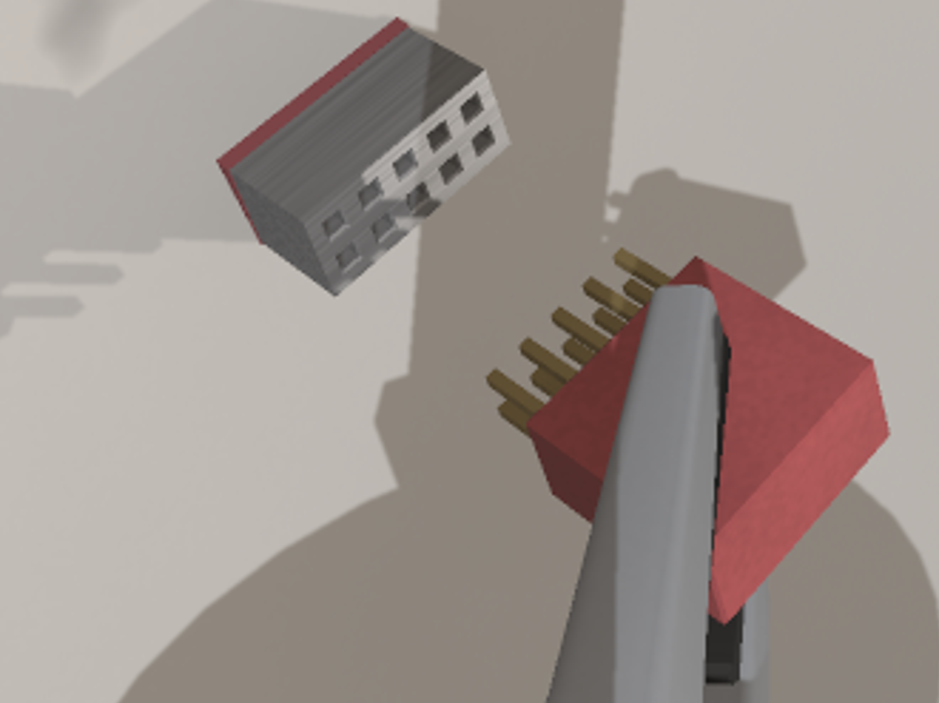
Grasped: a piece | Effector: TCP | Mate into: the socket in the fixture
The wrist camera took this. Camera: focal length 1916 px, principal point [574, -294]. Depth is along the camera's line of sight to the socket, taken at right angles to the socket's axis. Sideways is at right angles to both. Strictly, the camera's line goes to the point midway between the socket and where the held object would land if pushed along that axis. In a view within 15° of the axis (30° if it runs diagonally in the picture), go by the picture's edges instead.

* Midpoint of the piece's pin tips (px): [562, 330]
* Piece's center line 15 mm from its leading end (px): [703, 424]
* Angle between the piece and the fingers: 53°
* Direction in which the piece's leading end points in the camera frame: [-0.68, -0.23, 0.69]
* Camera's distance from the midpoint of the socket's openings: 15.2 cm
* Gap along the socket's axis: 9 mm
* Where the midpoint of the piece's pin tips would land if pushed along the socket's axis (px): [486, 279]
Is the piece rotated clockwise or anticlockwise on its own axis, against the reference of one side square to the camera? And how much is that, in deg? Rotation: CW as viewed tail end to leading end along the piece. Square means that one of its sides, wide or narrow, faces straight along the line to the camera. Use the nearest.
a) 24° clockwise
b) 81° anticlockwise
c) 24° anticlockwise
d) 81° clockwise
a
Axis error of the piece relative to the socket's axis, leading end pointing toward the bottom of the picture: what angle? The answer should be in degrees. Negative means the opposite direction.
0
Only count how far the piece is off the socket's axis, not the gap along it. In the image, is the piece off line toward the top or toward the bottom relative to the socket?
Toward the bottom
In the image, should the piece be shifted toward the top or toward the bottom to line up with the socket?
Toward the top
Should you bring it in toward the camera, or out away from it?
In toward the camera
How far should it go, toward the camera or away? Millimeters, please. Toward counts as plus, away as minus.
+14 mm
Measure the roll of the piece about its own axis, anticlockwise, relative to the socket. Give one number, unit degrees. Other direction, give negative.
0
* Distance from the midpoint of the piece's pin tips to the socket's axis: 14 mm
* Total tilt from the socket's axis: 0°
